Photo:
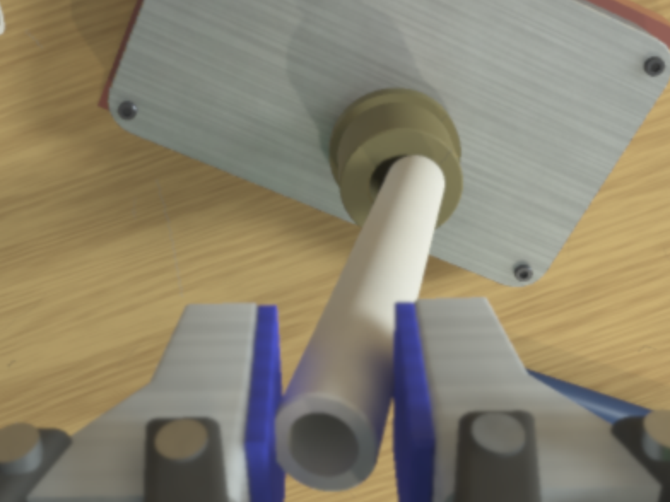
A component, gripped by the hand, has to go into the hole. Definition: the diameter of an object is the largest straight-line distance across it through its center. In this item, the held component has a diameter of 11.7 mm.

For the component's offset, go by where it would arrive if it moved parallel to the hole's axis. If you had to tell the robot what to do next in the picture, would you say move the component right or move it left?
I'd say move it left.
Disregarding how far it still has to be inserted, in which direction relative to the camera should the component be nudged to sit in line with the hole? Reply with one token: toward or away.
away
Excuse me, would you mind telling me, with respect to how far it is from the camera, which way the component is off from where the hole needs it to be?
Too near the camera
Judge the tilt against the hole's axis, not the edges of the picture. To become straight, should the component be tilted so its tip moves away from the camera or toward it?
It should be tilted so its tip moves toward the camera.
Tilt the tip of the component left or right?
Left
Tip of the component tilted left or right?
Right
